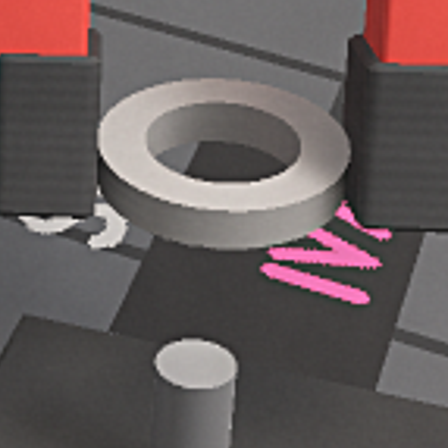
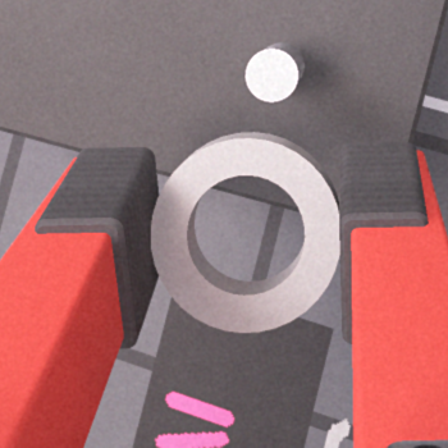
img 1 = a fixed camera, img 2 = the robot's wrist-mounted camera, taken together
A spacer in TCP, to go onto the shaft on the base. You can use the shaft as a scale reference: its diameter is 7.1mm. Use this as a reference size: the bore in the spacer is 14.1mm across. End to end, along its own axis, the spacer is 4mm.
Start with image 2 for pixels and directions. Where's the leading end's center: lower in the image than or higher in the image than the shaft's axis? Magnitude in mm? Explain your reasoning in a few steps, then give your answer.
Leading end at (250, 223), shaft at (271, 75)
Gap along the axis ≈ 8.1 mm
Pushed straight on, it lands at (258, 205)
Its miss has a component of 130.6 px down in the image
Scale that way ≈ 7.41 px/mm
Offset = 130.6 / 7.41 = 17.6 mm
Final answer: lower, 17.6 mm
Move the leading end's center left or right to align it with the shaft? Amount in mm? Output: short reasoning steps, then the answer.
Leading end at (250, 223), shaft at (271, 75)
Gap along the axis ≈ 8.1 mm
Pushed straight on, it lands at (258, 205)
Its miss has a component of 12.4 px left
Scale that way ≈ 7.33 px/mm
Offset = 12.4 / 7.33 = 1.7 mm
Final answer: right, 1.7 mm
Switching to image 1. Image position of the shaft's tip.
(196, 364)
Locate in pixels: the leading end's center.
(219, 181)
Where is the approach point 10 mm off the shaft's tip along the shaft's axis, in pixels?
(203, 273)
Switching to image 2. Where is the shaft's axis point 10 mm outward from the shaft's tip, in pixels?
(263, 83)
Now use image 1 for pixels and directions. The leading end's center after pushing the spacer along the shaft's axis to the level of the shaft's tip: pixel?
(213, 251)
